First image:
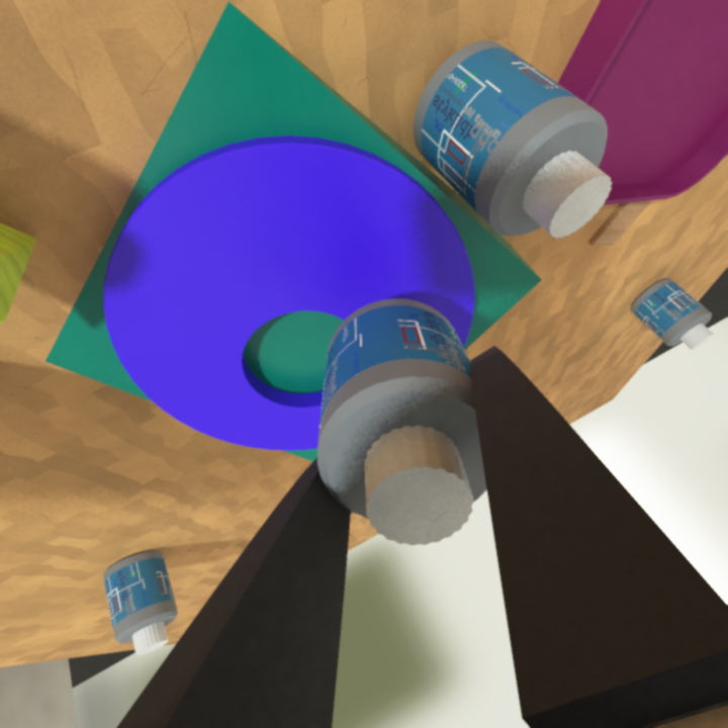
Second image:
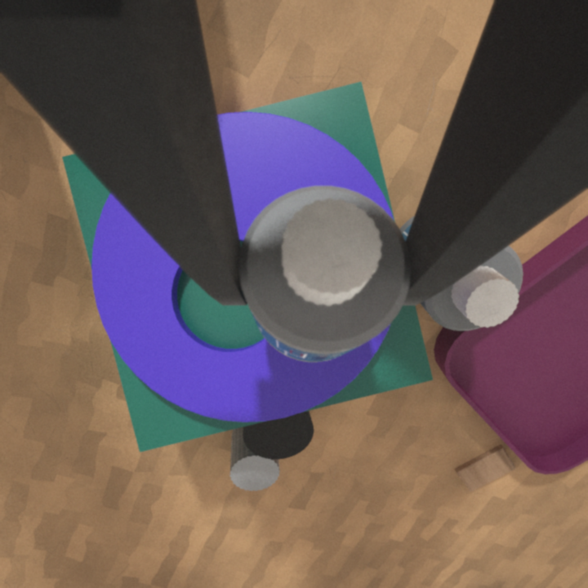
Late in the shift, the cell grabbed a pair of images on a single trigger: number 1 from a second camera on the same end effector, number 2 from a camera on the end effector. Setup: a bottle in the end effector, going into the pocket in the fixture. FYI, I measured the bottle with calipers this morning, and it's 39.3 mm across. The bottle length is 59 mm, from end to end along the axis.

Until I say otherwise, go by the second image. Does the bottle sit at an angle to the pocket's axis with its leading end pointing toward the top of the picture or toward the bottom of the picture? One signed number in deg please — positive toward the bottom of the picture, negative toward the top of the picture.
14
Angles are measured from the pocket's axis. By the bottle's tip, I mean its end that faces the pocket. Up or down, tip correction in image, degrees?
Up 14°
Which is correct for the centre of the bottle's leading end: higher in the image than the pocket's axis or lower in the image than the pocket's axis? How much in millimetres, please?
Lower, 1.6 mm
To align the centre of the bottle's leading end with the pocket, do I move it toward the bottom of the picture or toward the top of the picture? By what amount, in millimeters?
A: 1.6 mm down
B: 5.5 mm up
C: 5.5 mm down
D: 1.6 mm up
D
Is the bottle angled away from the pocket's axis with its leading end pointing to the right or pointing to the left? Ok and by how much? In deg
Left, 1 deg
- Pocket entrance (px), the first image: [306, 363]
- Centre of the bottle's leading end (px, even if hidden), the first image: [393, 359]
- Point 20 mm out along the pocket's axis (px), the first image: [309, 403]
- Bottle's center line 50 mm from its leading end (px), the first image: [414, 475]
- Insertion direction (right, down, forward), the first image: [-0.15, -0.64, 0.76]
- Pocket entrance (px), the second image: [228, 295]
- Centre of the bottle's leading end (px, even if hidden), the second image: [312, 302]
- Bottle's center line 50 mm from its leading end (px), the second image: [327, 258]
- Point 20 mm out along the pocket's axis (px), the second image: [219, 297]
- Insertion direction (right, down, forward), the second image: [0.00, -0.03, 1.00]
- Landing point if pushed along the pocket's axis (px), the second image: [309, 299]
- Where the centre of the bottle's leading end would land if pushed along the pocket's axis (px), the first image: [380, 316]
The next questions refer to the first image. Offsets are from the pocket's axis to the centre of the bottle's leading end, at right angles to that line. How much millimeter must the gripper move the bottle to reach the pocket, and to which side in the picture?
27.9 mm to the left
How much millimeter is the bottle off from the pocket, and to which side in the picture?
27.9 mm to the right
